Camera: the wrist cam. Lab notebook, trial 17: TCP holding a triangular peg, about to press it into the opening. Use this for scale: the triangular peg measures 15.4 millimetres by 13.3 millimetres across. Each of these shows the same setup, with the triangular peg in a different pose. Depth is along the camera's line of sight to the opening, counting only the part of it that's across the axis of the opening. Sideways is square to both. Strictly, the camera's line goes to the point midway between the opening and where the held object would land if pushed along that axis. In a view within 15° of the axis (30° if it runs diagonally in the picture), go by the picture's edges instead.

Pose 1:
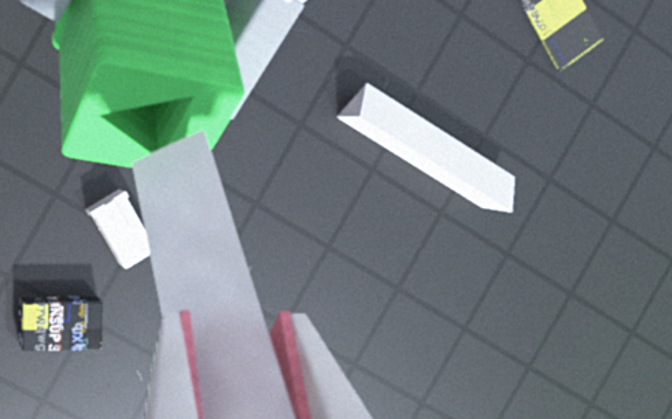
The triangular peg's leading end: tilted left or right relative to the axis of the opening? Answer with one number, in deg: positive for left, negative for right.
4.0
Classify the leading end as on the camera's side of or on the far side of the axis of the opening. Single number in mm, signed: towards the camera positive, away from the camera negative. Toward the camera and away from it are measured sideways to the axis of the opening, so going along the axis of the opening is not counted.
-3.8
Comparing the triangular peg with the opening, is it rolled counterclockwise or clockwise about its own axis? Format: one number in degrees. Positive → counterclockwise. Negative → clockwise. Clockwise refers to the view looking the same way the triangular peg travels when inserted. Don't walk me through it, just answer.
14.5

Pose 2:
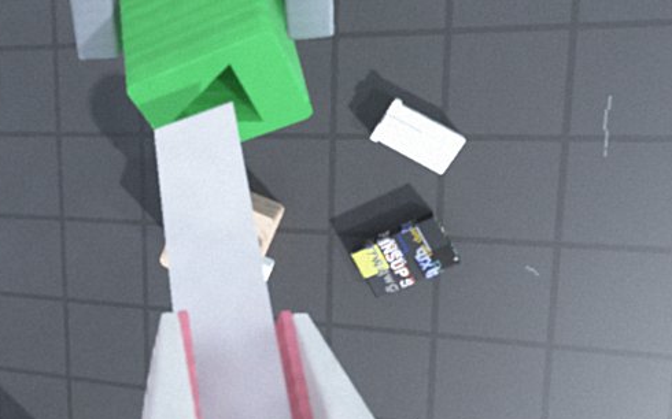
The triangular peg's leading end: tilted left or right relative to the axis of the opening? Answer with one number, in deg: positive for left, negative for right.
0.0
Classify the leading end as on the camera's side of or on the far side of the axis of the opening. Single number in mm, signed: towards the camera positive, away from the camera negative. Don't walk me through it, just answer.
4.4
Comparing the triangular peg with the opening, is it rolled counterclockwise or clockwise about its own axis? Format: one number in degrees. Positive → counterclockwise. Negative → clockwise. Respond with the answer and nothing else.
-31.2

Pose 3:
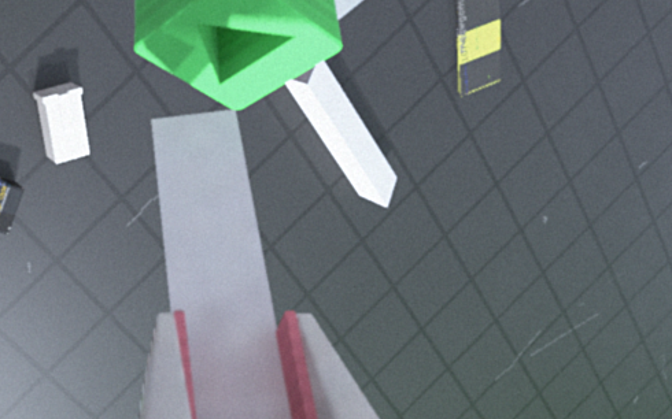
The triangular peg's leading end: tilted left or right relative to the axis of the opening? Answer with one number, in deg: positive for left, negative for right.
5.0
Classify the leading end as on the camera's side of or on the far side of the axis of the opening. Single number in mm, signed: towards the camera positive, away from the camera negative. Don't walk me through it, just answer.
-6.3
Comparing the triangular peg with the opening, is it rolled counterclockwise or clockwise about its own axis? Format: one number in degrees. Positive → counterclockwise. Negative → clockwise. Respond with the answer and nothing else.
17.3

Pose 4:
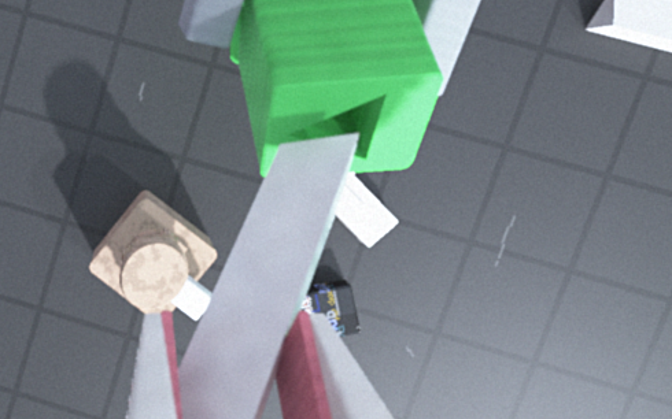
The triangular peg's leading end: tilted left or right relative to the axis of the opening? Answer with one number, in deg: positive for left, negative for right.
-23.3
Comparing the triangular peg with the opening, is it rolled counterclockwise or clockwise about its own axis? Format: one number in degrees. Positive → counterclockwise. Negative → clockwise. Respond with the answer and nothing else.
-0.3

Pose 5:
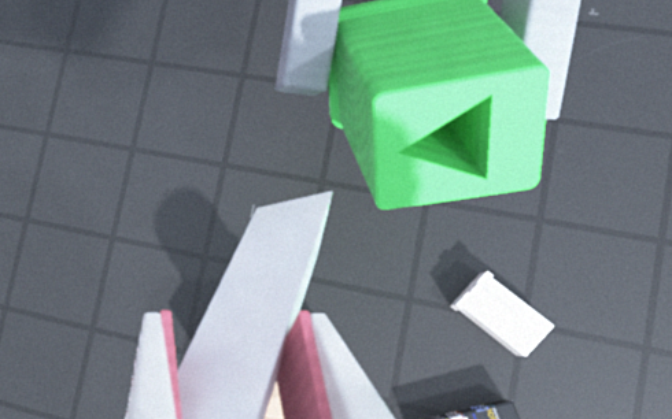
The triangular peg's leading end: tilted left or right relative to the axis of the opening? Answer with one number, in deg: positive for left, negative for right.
-14.7
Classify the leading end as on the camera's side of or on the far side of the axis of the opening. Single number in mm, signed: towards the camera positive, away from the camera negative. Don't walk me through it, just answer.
-0.6
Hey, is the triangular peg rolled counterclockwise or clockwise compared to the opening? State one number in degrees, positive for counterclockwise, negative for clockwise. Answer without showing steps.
-14.8

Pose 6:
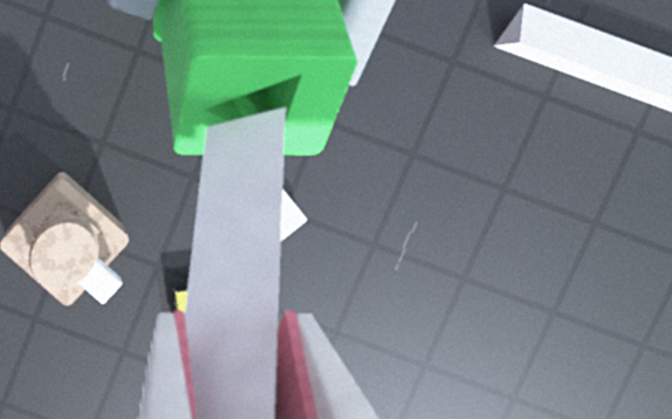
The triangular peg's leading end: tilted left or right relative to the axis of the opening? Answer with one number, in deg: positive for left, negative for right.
-10.9
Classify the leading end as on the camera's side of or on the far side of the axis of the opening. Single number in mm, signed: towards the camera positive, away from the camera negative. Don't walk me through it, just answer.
-1.2
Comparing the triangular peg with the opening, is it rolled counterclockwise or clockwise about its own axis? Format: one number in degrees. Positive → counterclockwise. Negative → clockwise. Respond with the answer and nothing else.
2.7

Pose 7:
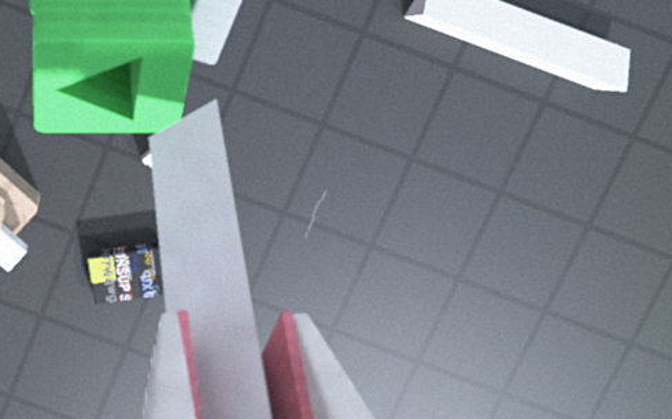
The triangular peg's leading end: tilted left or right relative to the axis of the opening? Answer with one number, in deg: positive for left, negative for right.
0.6
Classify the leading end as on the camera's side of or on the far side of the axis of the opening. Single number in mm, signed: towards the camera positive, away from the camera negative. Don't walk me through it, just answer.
-3.3
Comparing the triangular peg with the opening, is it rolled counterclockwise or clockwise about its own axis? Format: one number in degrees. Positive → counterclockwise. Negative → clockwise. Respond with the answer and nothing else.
13.3

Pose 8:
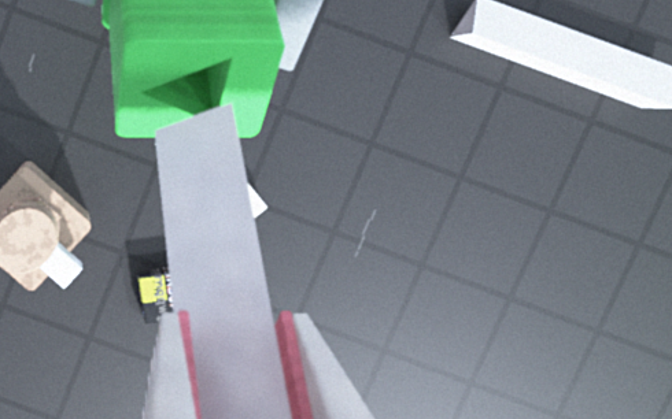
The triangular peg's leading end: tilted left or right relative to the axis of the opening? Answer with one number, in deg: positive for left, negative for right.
0.0
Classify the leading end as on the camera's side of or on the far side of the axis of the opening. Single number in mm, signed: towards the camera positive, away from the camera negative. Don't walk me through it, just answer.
0.0
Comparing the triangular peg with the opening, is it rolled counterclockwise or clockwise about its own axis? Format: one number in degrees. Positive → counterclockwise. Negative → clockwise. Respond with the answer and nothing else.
0.0
